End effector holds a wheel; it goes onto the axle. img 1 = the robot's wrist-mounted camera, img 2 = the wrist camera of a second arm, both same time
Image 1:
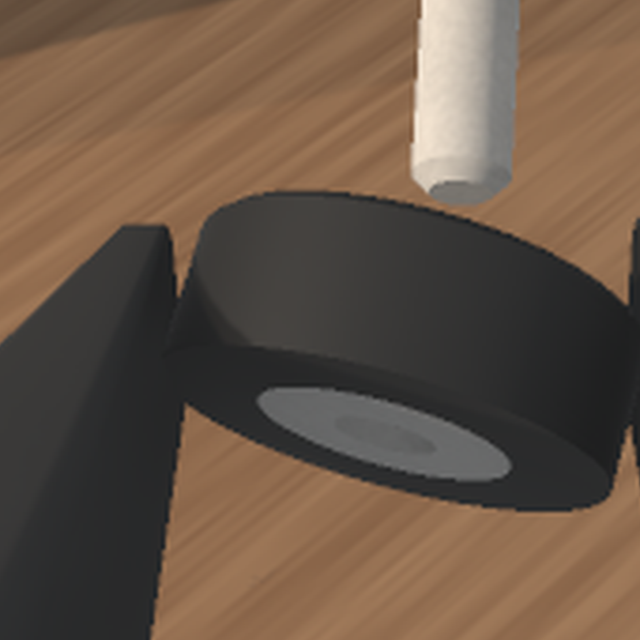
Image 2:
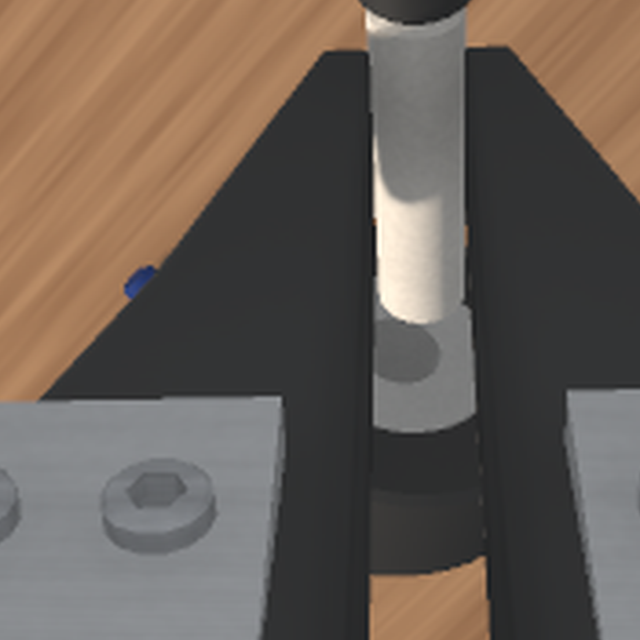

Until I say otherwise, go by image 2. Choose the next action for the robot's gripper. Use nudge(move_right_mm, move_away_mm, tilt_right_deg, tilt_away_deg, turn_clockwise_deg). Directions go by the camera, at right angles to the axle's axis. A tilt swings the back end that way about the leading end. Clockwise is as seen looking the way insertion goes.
nudge(2.3, -0.8, 12, 0, 0)
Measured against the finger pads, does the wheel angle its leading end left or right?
right
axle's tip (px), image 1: (460,193)
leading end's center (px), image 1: (424,289)
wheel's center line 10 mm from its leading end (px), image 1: (390,413)
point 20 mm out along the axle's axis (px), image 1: (446,448)
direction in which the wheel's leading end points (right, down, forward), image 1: [0.26, -0.94, 0.22]
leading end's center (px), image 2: (398,350)
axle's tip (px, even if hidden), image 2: (422,301)
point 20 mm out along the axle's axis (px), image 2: (425,438)
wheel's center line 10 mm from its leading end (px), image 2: (380,416)
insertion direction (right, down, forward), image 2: [-0.03, -0.70, -0.71]
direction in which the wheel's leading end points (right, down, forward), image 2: [0.17, -0.69, -0.70]
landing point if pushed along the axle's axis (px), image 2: (396,295)
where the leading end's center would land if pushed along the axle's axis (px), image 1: (430,195)
